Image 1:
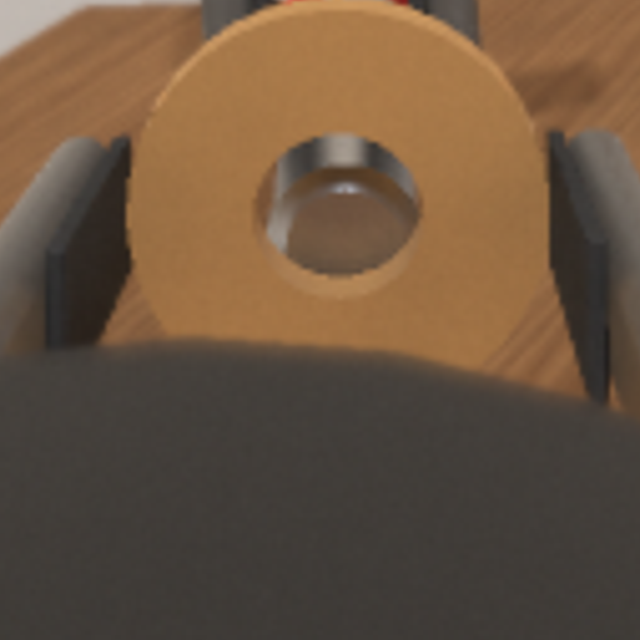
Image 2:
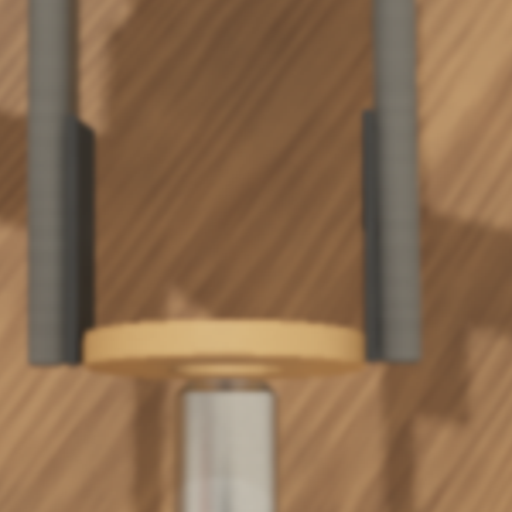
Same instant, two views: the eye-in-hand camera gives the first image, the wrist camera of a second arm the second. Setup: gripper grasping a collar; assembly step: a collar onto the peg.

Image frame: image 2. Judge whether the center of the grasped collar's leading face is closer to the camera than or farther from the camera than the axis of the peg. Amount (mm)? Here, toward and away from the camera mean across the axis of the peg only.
5.8 mm closer

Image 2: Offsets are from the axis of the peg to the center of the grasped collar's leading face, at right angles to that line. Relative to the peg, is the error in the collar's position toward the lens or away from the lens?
Toward the lens
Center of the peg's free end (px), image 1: [345, 249]
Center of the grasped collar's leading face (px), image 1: [339, 196]
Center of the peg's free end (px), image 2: [226, 382]
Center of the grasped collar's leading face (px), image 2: [225, 369]
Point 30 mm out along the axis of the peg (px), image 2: [227, 180]
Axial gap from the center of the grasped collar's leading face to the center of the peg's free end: 1.3 mm
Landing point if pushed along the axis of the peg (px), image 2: [225, 379]
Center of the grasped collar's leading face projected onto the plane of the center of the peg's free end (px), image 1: [340, 191]

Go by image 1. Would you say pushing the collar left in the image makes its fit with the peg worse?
Yes

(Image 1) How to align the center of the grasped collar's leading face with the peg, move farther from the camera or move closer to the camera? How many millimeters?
5.7 mm farther

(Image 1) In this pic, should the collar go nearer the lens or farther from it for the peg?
Farther
